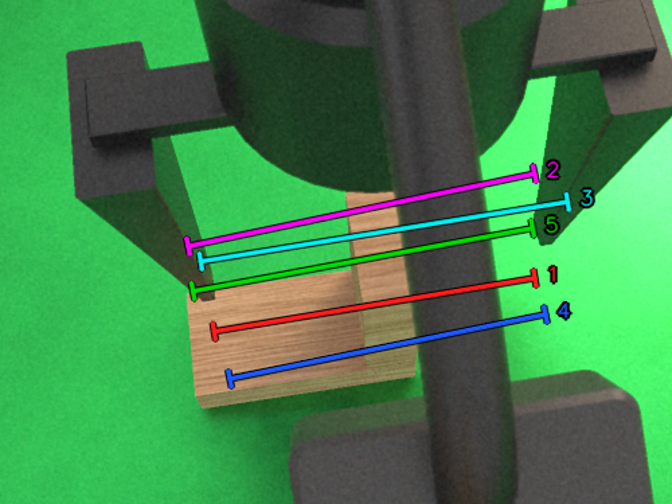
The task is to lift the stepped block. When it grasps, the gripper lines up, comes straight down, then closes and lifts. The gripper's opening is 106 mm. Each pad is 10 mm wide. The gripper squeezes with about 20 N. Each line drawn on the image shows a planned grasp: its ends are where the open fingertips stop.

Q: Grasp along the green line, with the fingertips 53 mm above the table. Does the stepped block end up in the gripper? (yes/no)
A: yes
